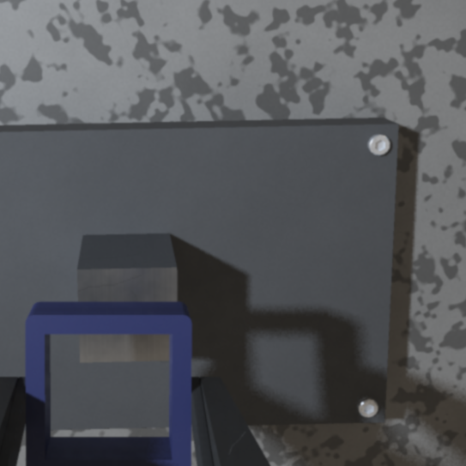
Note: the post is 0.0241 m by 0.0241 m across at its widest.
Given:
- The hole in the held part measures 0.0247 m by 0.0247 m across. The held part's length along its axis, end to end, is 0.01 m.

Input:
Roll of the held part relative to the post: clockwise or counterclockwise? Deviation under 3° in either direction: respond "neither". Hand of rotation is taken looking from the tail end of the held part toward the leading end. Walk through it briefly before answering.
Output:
Across its leading end, its midline runs from (32, 378) to (187, 378)
Matched to the post, that would run from (32, 379) to (187, 376)
So it's rolled about 1° clockwise
Final answer: neither
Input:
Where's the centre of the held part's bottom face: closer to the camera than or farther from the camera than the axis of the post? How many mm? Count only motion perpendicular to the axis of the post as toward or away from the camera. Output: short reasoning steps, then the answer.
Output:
Leading end at (109, 378), post at (127, 315)
Gap along the axis ≈ 26.7 mm
Pushed straight on, it lands at (111, 323)
Its miss has a component of 7.7 px farther from the camera
Scale that way ≈ 3.86 px/mm
Offset = 7.7 / 3.86 = 2.0 mm
Final answer: Farther, 2.0 mm
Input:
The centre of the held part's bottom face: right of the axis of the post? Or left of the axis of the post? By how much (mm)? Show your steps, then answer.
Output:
Leading end at (109, 378), post at (127, 315)
Gap along the axis ≈ 26.7 mm
Pushed straight on, it lands at (111, 323)
Its miss has a component of 16.4 px left
Scale that way ≈ 4.1 px/mm
Offset = 16.4 / 4.1 = 4.0 mm
Final answer: Left, 4.0 mm
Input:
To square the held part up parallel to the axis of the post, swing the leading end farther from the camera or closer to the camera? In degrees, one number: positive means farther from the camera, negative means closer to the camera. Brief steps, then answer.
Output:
If it were straight, the held part would be seen about 28° from end-on
It's seen about 21° from end-on
Its tail end leans 28 - 21 = 7° closer to the camera, so its leading end points farther from the camera
Final answer: -7
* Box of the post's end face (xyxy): [76, 267, 177, 362]
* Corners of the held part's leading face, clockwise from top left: (32, 301), (187, 301), (187, 454), (32, 454)
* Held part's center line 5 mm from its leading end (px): (109, 387)
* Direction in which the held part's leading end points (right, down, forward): [0.00, -0.04, 1.00]
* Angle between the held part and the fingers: 13°
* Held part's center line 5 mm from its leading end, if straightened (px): (109, 390)
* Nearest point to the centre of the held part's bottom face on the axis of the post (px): (129, 369)
